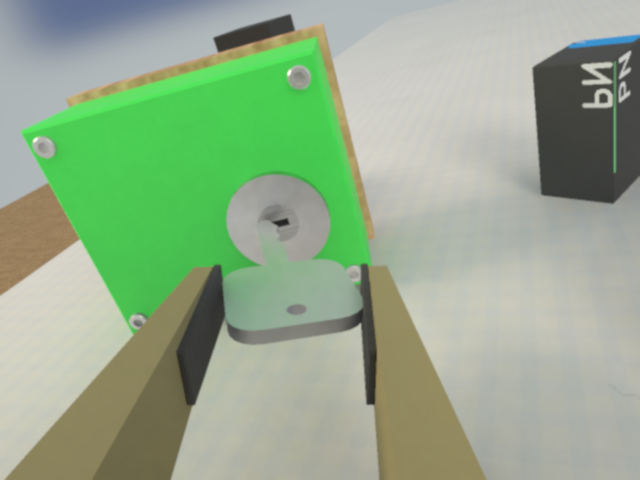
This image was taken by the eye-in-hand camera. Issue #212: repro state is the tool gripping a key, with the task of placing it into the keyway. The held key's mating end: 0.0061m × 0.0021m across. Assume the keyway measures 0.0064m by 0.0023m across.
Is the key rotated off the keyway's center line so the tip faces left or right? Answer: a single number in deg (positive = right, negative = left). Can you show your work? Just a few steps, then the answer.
Tip at (265, 223)
50 mm back along its center line: (294, 309)
If it were straight, that would be at (236, 331)
The difference has a component of 51.8 px right
At about 5.07 px/mm, that's 51.8 / 5.07 = 10.2 mm
Its rear end leans asin(10.2 / 50) = 12° that way, so its tip points left
Answer: -12

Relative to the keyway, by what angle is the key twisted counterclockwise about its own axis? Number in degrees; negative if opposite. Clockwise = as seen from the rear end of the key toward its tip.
-14

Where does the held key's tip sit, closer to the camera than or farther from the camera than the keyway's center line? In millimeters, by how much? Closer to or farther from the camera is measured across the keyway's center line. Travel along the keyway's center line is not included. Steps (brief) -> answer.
Tip at (265, 223), keyway at (278, 223)
Gap along the axis ≈ 2.0 mm
Pushed straight in, it lands at (265, 220)
Its miss has a component of 0.0 px closer to the camera
Scale that way ≈ 3.09 px/mm
Offset = 0.0 / 3.09 = 0.0 mm
Answer: 0.0 mm

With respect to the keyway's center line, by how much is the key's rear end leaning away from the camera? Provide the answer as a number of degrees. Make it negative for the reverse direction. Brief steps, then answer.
Tip at (265, 223)
50 mm back along its center line: (294, 309)
If it were straight, that would be at (236, 331)
The difference has a component of 28.5 px closer to the camera
At about 4.1 px/mm, that's 28.5 / 4.1 = 7.0 mm
Its rear end leans asin(7.0 / 50) = 8° that way, so its tip points farther from the camera
Answer: -8

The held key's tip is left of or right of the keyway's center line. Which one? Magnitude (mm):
3.7 mm left

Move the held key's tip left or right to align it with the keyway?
right

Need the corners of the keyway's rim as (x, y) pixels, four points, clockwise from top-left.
(266, 222), (287, 217), (290, 224), (269, 229)

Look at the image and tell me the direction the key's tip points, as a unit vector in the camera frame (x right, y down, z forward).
[-0.24, -0.38, 0.90]

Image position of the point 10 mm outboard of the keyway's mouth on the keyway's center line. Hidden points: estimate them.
(275, 239)
